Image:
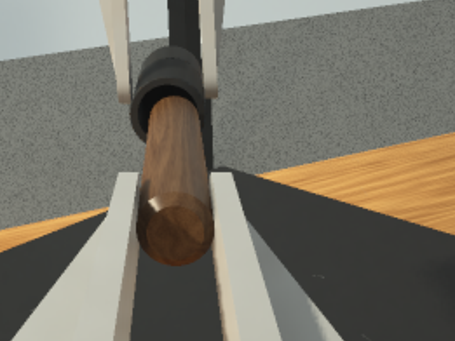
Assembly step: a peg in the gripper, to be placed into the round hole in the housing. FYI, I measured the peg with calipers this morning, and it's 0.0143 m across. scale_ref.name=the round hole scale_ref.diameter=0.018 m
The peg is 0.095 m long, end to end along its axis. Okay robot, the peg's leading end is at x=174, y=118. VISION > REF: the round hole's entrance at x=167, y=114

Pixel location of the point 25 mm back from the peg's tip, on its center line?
x=174, y=139

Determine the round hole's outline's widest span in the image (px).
61

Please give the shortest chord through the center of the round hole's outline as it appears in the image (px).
58

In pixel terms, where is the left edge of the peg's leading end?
x=156, y=118

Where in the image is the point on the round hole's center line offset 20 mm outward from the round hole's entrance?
x=166, y=130

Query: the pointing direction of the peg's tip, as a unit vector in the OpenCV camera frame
[0.08, -0.21, 0.97]

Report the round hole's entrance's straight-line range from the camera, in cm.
24.1 cm

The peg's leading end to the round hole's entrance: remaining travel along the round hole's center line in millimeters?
Can't tell exactly from nearly end-on: roughly 0 to 7 mm. A side view would settle it.

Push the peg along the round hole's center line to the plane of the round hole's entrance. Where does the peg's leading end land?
x=174, y=116

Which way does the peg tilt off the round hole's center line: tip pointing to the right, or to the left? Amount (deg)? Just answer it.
1° left

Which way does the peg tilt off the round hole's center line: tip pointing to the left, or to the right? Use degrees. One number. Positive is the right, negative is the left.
-1

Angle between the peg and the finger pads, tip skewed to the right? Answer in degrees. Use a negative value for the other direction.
0

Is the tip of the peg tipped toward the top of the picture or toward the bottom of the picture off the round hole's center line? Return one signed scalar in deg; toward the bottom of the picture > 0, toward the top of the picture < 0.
1

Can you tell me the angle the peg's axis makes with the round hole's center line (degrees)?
1
